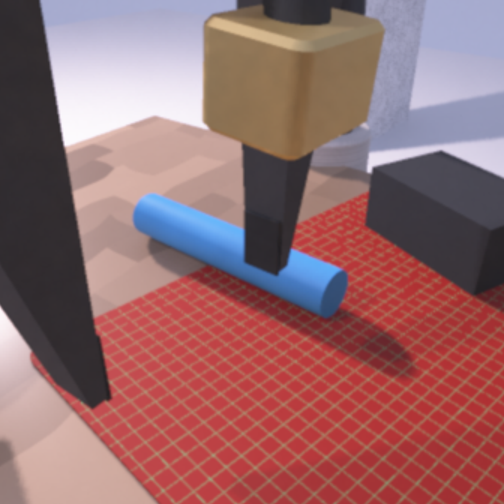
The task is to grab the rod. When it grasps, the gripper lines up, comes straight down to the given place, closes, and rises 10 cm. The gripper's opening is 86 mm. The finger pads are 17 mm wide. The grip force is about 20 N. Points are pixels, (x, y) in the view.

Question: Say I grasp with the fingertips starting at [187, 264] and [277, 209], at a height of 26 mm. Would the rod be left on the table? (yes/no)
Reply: yes
